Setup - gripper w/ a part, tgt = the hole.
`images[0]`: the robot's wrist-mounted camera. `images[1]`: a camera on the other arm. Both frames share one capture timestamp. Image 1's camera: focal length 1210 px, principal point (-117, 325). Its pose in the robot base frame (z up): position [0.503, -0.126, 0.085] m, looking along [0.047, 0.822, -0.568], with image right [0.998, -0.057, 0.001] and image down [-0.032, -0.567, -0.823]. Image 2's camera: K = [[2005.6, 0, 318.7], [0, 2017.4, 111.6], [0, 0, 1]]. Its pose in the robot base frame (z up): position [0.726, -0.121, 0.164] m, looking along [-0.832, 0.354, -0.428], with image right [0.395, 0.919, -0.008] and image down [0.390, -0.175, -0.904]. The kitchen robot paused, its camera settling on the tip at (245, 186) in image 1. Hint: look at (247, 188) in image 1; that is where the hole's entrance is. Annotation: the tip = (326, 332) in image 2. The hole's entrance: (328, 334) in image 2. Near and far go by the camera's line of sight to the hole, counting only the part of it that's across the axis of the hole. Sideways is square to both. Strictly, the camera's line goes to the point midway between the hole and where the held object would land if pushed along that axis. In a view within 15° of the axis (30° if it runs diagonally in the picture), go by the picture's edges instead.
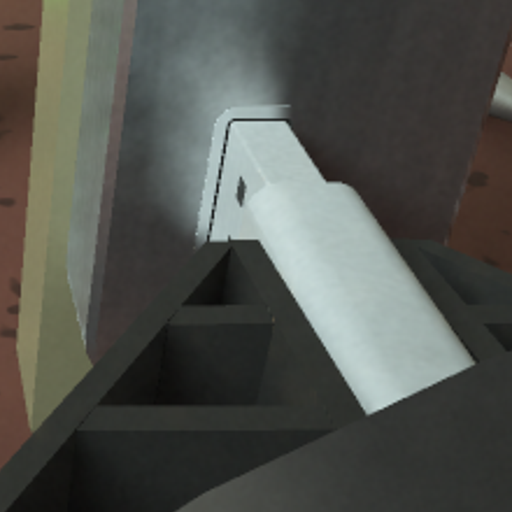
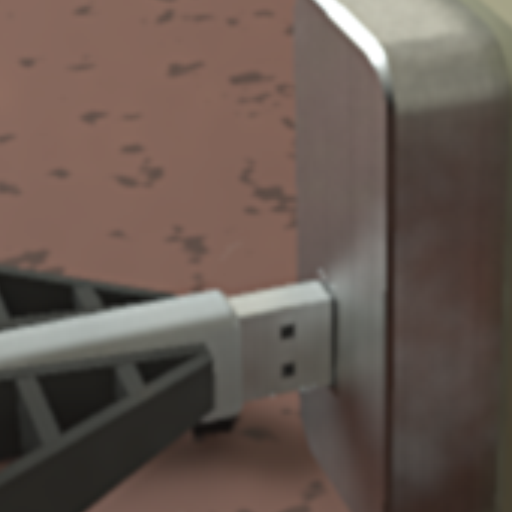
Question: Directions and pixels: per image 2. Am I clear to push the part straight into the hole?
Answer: Yes. It's lined up and straight, so push it straight in.
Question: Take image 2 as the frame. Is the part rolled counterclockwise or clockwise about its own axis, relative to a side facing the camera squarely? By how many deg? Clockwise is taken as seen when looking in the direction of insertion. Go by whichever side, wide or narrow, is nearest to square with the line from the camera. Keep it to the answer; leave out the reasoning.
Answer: clockwise, 33°
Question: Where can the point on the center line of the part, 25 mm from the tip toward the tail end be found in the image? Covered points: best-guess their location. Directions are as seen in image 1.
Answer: (344, 368)
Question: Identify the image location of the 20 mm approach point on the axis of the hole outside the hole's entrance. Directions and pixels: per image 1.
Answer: (321, 326)
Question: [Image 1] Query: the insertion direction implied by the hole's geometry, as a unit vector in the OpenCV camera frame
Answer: [-0.01, -0.57, 0.82]
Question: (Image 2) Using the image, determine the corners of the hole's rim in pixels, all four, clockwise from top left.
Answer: (320, 278), (335, 298), (336, 391), (321, 368)
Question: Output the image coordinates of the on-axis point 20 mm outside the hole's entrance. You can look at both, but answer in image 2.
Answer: (167, 367)
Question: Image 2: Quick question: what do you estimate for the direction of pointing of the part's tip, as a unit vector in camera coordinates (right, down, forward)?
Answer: [0.94, -0.16, 0.32]
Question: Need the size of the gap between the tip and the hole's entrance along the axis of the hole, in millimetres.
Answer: 0.2 mm
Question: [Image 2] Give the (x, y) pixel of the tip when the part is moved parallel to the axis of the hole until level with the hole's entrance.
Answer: (327, 331)
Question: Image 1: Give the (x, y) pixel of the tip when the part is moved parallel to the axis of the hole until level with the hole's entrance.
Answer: (245, 186)
